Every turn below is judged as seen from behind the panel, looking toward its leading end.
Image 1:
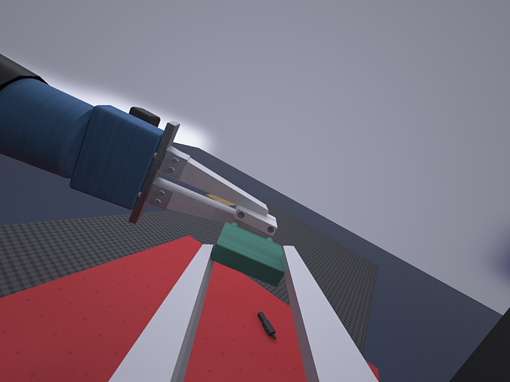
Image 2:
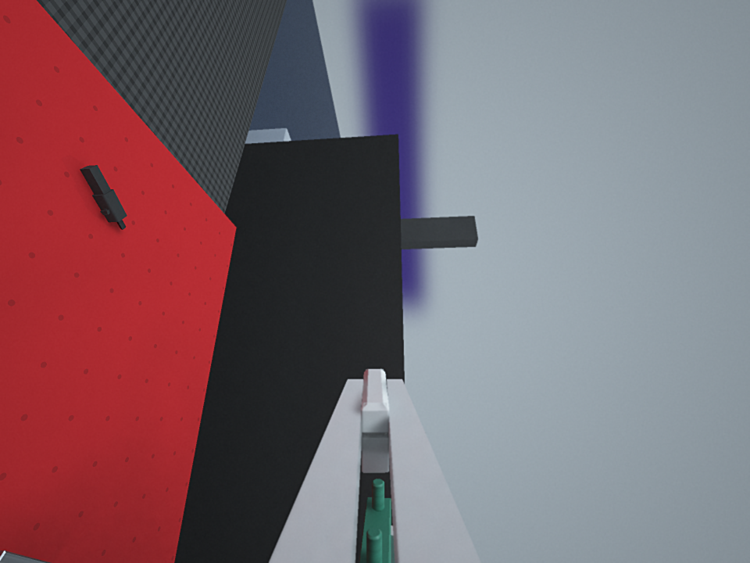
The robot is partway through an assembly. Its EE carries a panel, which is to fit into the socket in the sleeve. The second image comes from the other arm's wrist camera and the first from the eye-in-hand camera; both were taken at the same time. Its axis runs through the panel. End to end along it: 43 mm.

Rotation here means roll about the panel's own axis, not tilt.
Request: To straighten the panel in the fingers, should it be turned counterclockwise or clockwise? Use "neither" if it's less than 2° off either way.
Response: Counterclockwise
